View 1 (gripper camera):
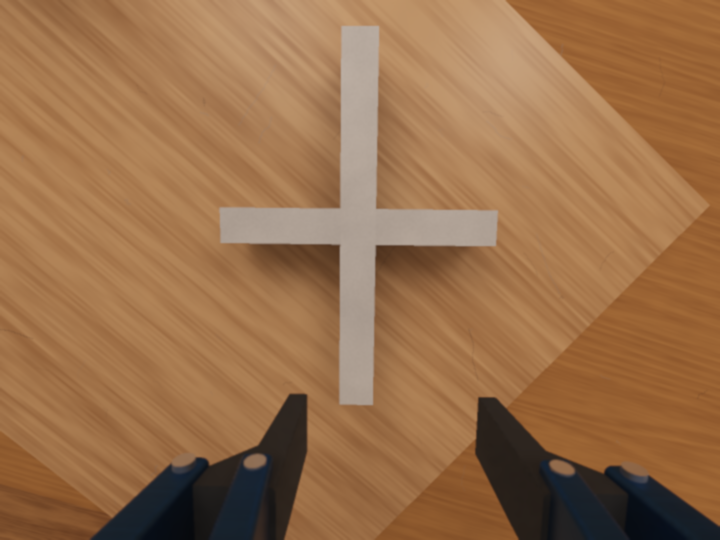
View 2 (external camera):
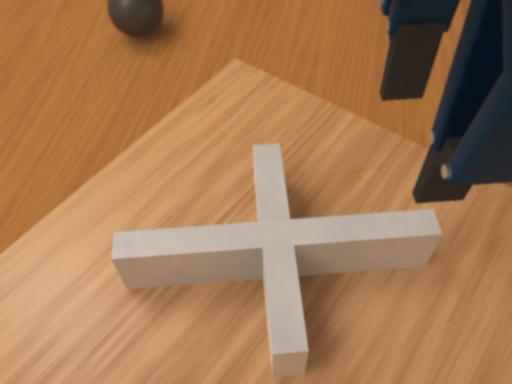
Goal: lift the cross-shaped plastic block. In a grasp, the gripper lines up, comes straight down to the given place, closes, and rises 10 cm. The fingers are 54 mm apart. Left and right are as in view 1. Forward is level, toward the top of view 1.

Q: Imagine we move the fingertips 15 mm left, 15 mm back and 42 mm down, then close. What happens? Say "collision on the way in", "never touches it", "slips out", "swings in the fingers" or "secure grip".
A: never touches it

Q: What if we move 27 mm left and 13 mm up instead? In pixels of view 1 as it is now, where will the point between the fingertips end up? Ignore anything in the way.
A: (300, 449)

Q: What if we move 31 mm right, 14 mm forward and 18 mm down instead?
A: (473, 362)

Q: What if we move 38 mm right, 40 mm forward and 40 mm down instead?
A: (474, 282)
